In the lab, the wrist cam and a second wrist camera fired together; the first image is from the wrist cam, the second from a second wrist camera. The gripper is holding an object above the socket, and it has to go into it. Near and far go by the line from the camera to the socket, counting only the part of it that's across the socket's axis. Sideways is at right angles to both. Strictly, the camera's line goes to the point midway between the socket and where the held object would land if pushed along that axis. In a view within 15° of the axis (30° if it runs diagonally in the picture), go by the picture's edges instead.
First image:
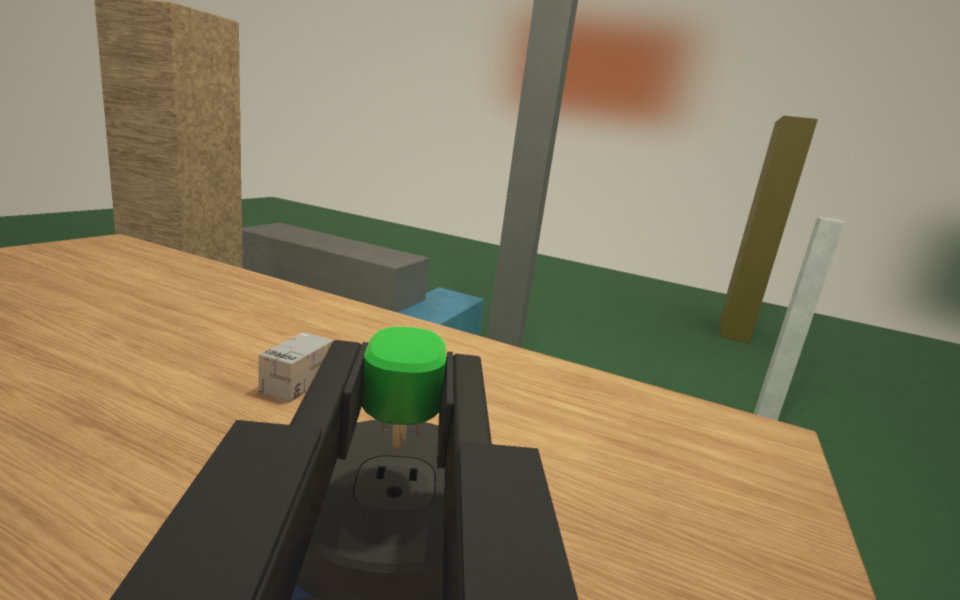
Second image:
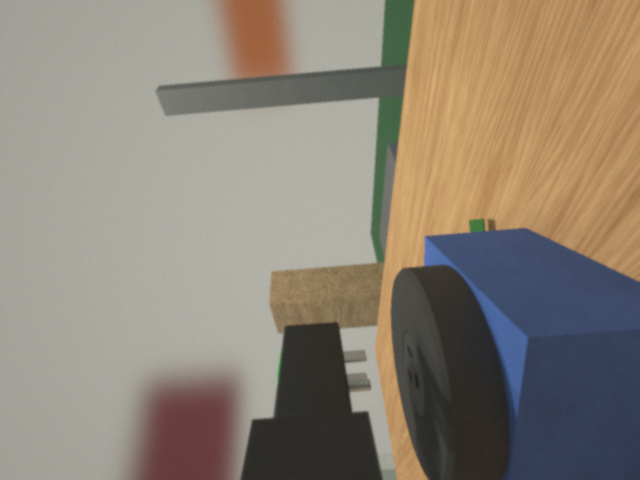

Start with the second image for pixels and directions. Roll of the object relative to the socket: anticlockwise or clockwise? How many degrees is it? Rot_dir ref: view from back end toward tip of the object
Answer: 0.0 degrees
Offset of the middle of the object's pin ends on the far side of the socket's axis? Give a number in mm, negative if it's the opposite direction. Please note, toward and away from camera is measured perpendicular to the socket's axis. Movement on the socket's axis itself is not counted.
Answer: 0.3
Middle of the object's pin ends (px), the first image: (399, 437)
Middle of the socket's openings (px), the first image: (395, 481)
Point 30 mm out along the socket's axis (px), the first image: (402, 413)
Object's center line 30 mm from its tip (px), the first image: (405, 364)
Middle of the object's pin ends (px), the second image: (368, 374)
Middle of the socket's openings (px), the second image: (412, 372)
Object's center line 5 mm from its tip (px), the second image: (356, 375)
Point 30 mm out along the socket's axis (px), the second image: (344, 377)
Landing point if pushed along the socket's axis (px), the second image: (412, 371)
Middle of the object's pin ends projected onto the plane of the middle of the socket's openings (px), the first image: (396, 481)
